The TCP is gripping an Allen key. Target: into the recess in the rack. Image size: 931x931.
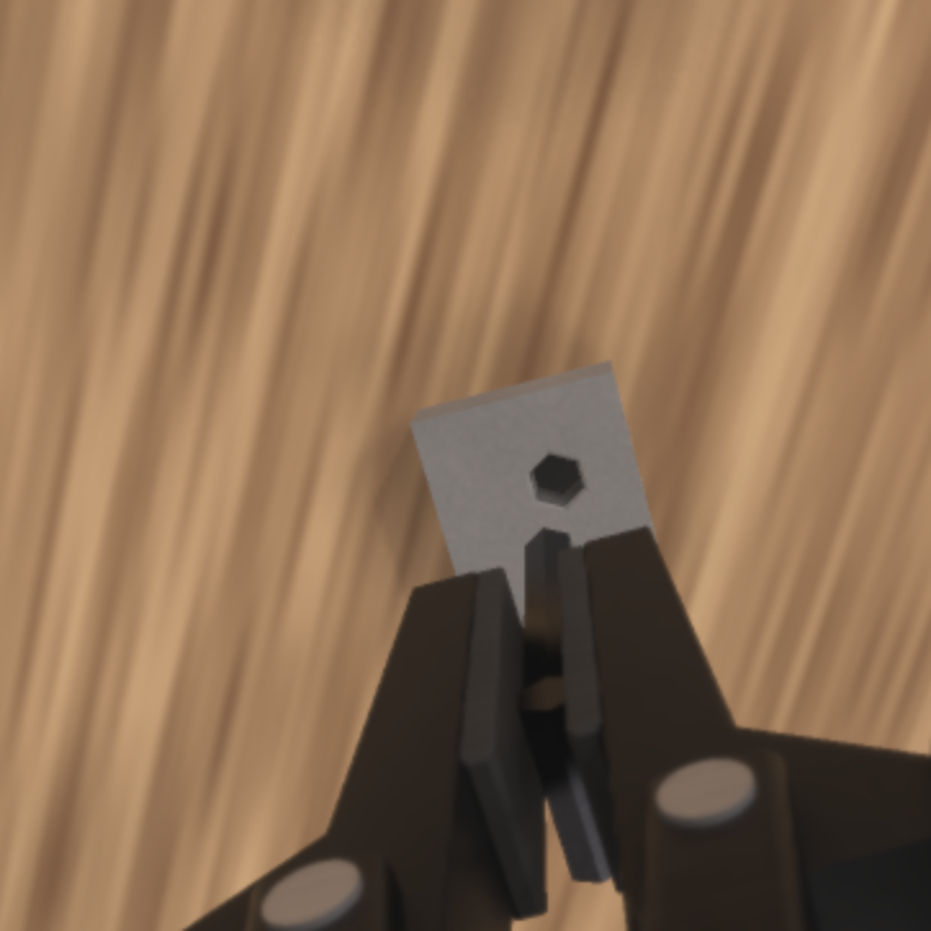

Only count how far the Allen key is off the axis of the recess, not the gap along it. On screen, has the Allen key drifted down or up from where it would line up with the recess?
Down

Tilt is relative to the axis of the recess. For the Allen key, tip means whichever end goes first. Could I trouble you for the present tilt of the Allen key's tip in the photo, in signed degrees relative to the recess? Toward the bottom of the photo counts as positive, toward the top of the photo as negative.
-4°

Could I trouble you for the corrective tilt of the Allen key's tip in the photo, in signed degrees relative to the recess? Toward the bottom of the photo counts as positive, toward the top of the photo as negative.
+4°

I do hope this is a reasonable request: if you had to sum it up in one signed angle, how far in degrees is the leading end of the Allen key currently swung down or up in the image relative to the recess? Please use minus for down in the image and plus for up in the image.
+4°
